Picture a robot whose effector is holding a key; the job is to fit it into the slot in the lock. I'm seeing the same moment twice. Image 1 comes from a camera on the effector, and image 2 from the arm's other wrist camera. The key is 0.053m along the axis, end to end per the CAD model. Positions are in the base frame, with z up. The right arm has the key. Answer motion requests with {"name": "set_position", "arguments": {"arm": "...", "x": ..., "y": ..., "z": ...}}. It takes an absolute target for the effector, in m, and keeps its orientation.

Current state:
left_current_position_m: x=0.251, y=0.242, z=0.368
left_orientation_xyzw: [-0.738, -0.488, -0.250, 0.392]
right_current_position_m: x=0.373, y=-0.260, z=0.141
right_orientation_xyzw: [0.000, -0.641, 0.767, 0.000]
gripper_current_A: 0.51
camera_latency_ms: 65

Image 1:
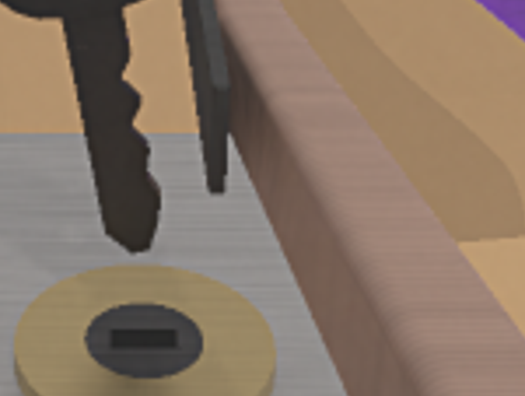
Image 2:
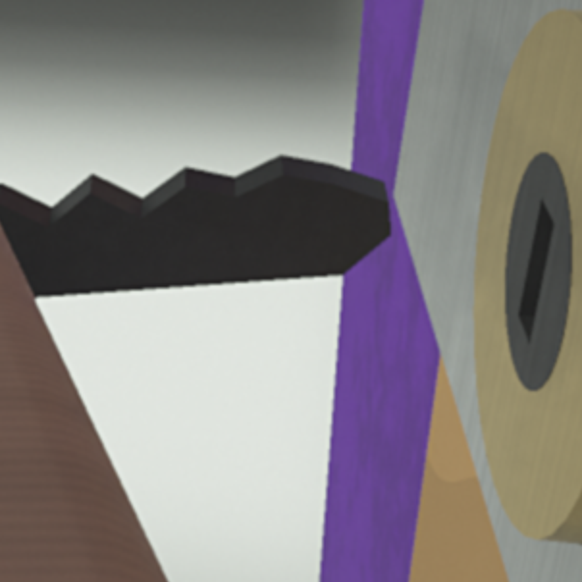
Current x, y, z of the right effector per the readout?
x=0.373, y=-0.260, z=0.141
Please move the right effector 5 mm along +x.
{"name": "set_position", "arguments": {"arm": "right", "x": 0.378, "y": -0.260, "z": 0.141}}
